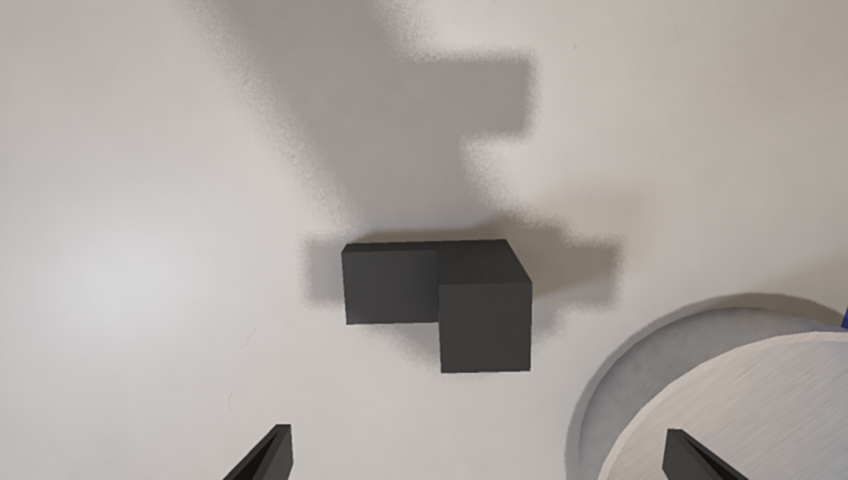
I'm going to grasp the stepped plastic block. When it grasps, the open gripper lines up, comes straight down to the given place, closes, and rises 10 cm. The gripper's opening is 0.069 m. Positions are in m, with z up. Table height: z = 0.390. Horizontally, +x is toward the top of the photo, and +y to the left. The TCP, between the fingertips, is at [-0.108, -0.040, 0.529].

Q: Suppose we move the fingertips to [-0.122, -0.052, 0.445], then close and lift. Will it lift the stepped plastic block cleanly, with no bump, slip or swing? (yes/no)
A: yes
